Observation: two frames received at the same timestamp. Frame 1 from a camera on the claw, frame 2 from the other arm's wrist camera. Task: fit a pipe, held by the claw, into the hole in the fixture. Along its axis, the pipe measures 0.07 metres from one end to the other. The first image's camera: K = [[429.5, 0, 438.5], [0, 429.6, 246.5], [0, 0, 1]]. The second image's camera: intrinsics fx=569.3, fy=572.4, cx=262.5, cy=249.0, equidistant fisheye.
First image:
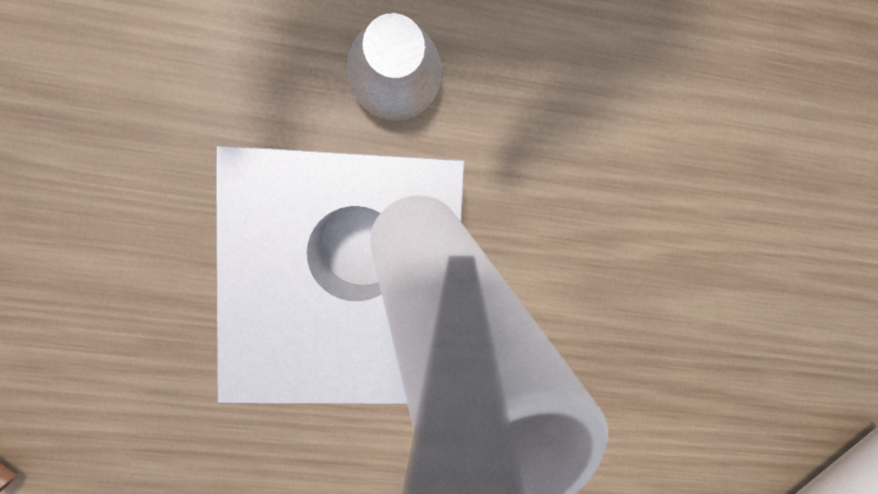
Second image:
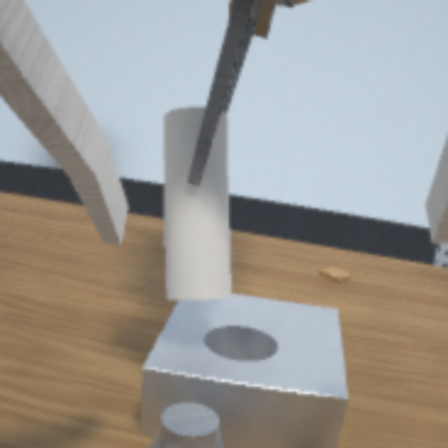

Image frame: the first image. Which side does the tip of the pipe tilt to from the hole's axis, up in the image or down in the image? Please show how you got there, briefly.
Tip at [416, 238]
50 mm back along its center line: [475, 365]
If it were straight, that would be at [429, 271]
The difference has a component of 100.6 px down in the image
At about 6.14 px/mm, that's 100.6 / 6.14 = 16.4 mm
Its tail end leans asin(16.4 / 50) = 19° that way, so its tip points up in the image
Answer: Up

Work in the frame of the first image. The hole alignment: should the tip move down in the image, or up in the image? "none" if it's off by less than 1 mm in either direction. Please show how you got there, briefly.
Tip at [416, 238], hole at [356, 254]
Gap along the axis ≈ 19.9 mm
Pushed straight in, it lands at [413, 232]
Its miss has a component of 21.1 px up in the image
Scale that way ≈ 3.2 px/mm
Offset = 21.1 / 3.2 = 6.6 mm
Answer: Down

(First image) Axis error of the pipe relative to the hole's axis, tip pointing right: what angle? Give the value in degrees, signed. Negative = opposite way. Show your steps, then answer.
Tip at [416, 238]
50 mm back along its center line: [475, 365]
If it were straight, that would be at [429, 271]
The difference has a component of 48.2 px right
At about 6.27 px/mm, that's 48.2 / 6.27 = 7.7 mm
Its tail end leans asin(7.7 / 50) = 9° that way, so its tip points left
Answer: -9

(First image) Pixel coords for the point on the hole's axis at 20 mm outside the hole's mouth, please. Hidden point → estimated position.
[348, 264]

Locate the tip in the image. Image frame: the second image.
[198, 297]

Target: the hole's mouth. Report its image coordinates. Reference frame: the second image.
[241, 342]

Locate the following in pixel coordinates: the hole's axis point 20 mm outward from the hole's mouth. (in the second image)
[246, 296]

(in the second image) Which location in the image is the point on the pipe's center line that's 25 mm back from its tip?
[197, 230]

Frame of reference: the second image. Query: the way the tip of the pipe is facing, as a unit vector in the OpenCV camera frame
[0.03, 1.00, -0.02]

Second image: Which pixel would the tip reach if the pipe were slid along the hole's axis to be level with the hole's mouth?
[194, 344]
